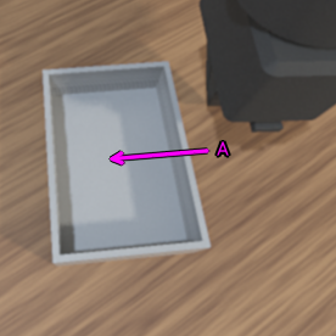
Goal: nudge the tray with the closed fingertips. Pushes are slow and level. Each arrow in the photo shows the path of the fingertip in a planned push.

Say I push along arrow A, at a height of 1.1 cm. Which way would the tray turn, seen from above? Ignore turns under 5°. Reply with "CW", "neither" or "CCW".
neither
